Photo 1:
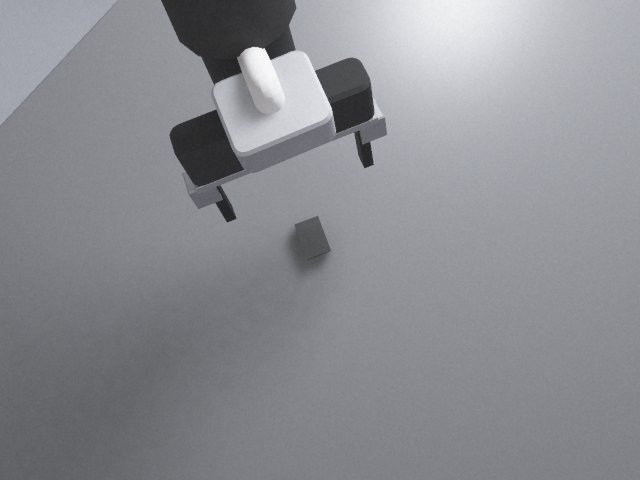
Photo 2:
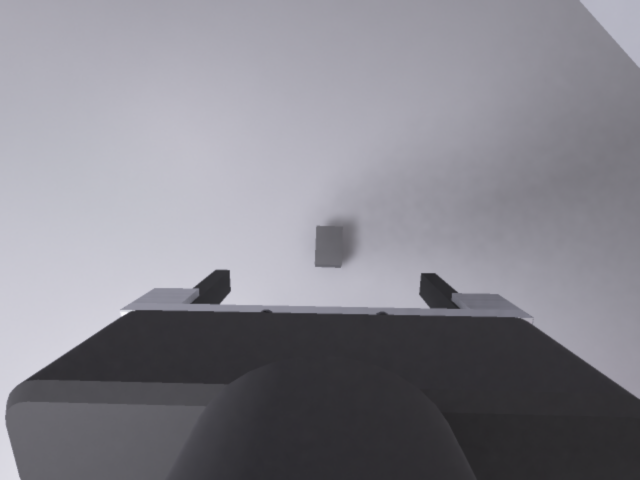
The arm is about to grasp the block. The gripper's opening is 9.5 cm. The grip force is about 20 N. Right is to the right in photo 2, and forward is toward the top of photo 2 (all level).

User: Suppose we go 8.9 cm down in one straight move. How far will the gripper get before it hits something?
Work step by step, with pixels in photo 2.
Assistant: Path of the gripper's tip: (324, 282) to (324, 290)
Height above the table: 7.9 cm to -1.1 cm
After 7.8 cm, a finger hits the table at (263, 295).
Answer: About 7.8 cm
